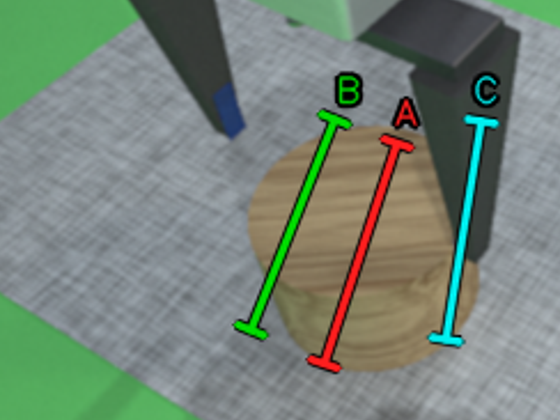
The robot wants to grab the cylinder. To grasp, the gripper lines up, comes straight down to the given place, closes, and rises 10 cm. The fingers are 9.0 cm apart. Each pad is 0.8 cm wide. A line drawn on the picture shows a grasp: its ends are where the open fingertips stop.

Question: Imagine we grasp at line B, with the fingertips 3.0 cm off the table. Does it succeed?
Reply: No
